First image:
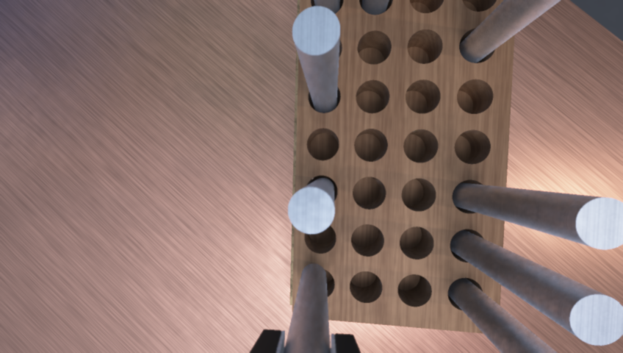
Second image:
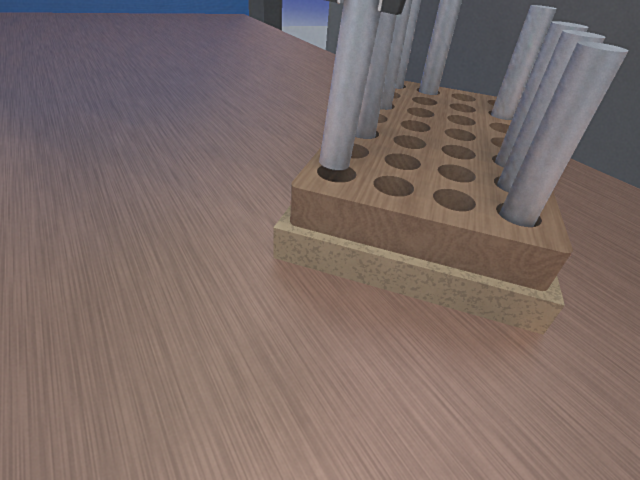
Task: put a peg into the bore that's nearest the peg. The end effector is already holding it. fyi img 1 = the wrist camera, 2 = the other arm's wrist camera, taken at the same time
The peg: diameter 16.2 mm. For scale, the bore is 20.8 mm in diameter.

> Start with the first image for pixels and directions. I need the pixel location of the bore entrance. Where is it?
(318, 283)
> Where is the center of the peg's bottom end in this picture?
(313, 276)
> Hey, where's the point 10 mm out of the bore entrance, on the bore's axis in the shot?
(317, 291)
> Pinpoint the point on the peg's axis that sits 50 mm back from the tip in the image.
(310, 319)
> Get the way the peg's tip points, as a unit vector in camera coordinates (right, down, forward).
[0.04, 0.04, 1.00]
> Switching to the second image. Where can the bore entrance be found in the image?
(336, 172)
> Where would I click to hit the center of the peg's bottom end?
(334, 163)
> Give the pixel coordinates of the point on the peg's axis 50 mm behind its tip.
(352, 60)
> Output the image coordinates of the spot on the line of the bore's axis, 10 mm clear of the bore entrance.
(338, 154)
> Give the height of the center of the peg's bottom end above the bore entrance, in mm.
2.0 mm
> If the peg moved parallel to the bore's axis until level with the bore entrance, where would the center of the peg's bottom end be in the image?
(333, 166)
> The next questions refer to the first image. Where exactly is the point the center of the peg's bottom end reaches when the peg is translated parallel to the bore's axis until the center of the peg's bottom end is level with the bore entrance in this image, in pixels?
(314, 274)
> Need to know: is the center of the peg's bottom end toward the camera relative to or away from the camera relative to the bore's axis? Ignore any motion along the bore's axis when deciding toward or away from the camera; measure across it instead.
toward
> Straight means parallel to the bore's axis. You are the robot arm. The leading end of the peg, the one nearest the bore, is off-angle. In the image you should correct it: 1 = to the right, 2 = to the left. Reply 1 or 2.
1
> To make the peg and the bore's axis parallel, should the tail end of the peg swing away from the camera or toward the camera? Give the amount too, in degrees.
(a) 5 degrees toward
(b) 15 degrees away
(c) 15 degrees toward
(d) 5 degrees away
d
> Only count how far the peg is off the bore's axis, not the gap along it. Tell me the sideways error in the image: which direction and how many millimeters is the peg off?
Left, 4.0 mm
